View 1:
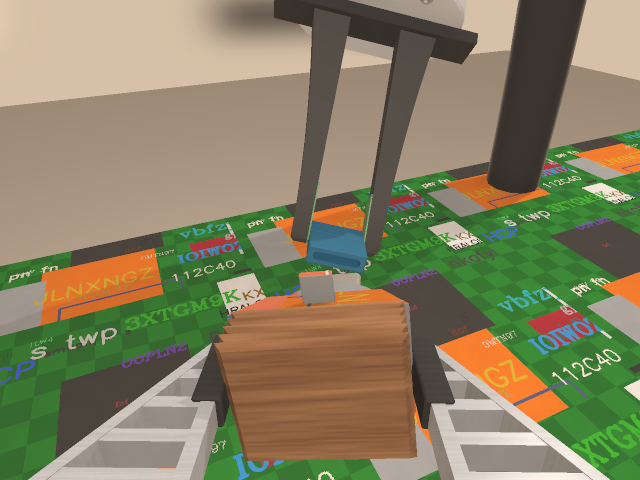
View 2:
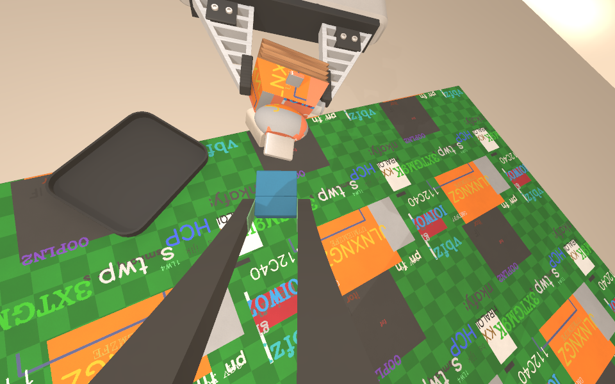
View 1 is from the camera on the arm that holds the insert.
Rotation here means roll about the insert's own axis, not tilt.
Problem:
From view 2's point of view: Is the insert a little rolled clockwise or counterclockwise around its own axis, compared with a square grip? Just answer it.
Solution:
Clockwise
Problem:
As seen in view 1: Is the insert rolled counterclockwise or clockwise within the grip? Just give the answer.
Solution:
Counterclockwise
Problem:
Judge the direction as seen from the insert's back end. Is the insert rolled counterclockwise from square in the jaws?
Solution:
Yes
